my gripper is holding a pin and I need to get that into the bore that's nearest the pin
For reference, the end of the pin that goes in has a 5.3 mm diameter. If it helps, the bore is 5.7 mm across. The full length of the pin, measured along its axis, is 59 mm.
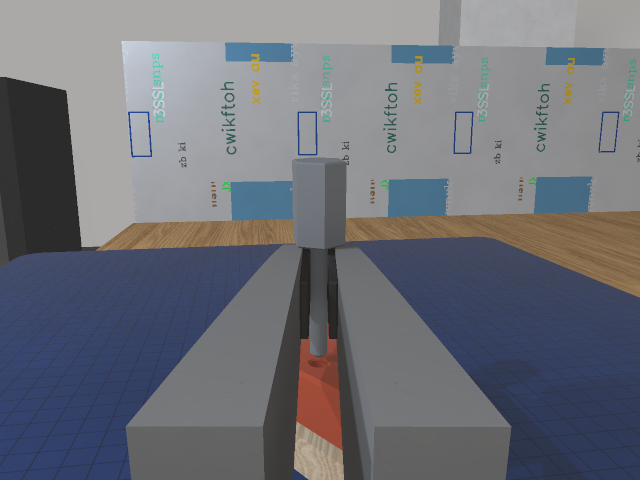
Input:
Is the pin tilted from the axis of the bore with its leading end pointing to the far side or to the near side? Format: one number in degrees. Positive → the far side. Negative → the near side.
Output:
3.4
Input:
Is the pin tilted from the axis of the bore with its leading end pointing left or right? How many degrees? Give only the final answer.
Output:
Left, 0.3 degrees
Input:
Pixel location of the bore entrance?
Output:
[319, 362]
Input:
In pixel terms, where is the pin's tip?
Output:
[318, 354]
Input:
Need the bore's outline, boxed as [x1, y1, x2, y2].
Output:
[309, 358, 328, 366]
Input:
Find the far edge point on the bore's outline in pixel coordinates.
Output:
[319, 358]
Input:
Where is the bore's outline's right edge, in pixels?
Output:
[328, 362]
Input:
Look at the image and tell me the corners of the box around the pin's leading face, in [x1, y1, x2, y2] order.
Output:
[313, 351, 324, 357]
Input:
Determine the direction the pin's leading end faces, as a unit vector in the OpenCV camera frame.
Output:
[0.00, 0.97, 0.26]
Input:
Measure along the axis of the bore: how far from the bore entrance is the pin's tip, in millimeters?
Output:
2 mm
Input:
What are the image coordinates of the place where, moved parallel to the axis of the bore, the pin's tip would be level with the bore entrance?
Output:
[318, 360]
